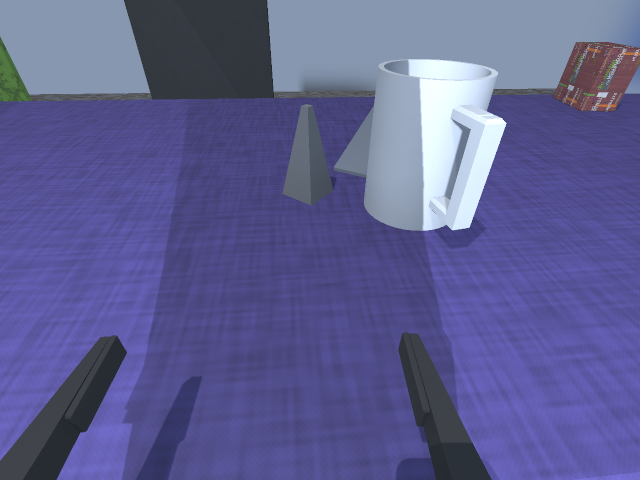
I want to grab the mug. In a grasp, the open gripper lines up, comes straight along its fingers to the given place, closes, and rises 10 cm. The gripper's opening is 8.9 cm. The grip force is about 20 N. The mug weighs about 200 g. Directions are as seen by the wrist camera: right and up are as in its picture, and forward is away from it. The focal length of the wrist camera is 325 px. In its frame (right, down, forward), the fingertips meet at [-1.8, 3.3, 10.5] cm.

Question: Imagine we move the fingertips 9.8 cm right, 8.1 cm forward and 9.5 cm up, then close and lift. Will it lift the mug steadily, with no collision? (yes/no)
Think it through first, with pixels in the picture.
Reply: Open fingertips: [380, 131] and [534, 131]
Their height above the table: 7.0 cm
Way in: clear.
The fingers overlap it by 2.8 cm from their tips.
Width at the pads: 1.2 cm
Once gripped, the pads press on it about 5° from head-on.
Weight: about 200 g
Center of mass: [423, 156]
The pads can hold that.
Answer: yes

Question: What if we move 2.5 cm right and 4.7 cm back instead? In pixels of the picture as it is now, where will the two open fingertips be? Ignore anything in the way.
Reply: [104, 429] and [605, 421]

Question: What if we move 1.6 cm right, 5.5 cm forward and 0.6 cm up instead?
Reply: [223, 294] and [403, 293]
